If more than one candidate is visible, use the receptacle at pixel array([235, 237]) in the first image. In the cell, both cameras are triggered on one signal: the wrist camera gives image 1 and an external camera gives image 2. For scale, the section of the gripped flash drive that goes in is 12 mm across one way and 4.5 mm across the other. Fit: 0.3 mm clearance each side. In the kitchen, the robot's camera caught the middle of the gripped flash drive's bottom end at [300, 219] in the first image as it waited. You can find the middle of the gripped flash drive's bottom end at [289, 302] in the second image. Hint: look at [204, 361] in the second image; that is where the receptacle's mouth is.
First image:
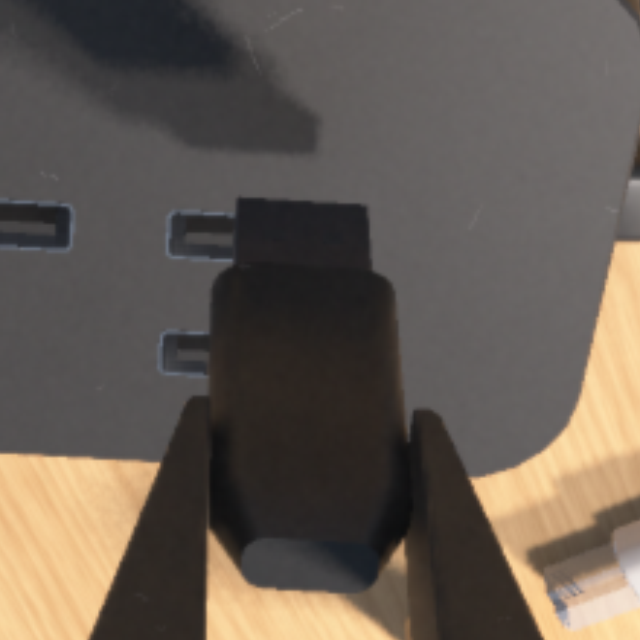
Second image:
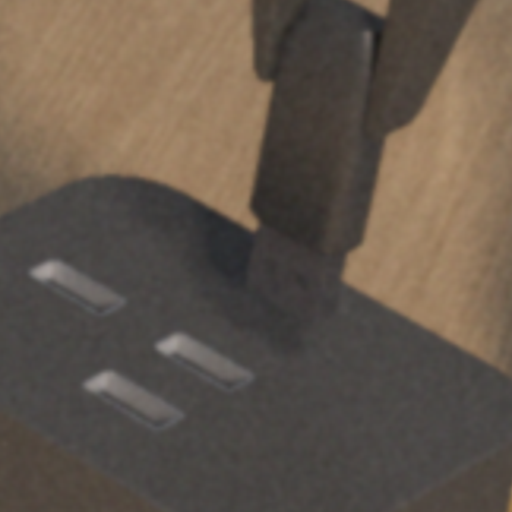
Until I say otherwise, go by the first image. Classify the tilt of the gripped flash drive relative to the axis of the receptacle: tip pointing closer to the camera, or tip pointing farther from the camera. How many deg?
0°
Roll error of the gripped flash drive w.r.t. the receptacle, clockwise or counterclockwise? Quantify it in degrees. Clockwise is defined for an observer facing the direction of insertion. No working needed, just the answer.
0°
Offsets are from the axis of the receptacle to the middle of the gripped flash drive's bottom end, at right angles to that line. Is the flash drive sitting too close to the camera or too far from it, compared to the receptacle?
Too close
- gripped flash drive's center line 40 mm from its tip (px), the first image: [308, 522]
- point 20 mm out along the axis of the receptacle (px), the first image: [233, 369]
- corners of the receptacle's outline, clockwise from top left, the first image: [171, 212], [302, 220], [297, 263], [168, 255]
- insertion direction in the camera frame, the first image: [0.02, -0.64, 0.77]
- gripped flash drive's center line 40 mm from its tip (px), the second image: [343, 44]
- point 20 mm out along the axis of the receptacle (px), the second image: [229, 236]
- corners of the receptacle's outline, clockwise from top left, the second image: [155, 346], [179, 333], [253, 376], [229, 390]
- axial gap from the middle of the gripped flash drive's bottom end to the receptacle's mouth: 8.8 mm
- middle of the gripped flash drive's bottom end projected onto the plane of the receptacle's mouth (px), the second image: [277, 357]
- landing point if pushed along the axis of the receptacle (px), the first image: [298, 164]
